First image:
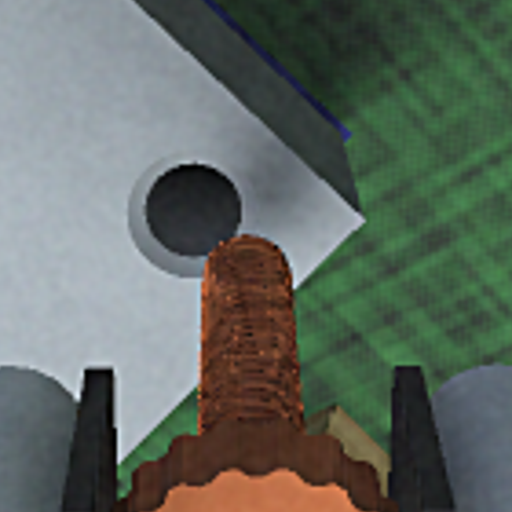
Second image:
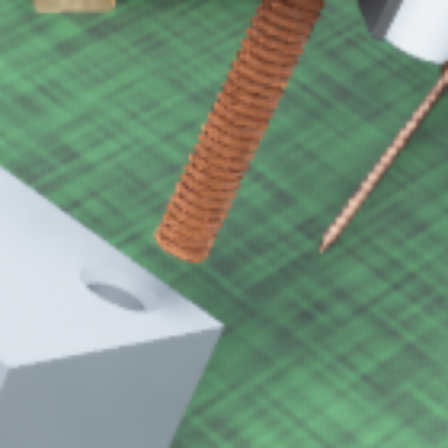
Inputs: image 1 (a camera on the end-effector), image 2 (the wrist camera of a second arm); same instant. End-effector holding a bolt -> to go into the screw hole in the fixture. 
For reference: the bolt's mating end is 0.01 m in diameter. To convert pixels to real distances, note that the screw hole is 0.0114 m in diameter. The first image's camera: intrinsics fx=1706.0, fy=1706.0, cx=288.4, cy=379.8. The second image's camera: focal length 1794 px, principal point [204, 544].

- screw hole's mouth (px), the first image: [193, 215]
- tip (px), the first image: [246, 274]
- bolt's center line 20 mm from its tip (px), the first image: [249, 350]
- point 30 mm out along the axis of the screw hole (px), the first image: [188, 299]
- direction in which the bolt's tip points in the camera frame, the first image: [-0.03, -0.44, 0.90]
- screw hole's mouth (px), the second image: [120, 289]
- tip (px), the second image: [180, 247]
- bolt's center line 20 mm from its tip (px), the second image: [226, 145]
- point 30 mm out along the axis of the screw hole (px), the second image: [185, 135]
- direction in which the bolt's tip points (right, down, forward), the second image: [-0.39, 0.75, 0.53]
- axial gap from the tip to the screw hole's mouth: 12.2 mm
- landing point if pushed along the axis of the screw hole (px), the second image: [153, 308]
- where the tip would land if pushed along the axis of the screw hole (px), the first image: [245, 242]
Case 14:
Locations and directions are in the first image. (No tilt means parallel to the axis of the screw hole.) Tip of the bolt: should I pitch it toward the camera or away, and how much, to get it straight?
Away, 4°
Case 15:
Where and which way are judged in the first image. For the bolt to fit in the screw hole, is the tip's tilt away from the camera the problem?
No
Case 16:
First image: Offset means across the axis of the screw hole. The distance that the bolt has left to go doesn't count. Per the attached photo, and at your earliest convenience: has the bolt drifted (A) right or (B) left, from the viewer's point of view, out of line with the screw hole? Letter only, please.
A
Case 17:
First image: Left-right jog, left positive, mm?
6.1 mm
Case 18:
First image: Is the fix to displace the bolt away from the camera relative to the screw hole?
No
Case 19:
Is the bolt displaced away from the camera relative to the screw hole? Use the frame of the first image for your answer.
Yes
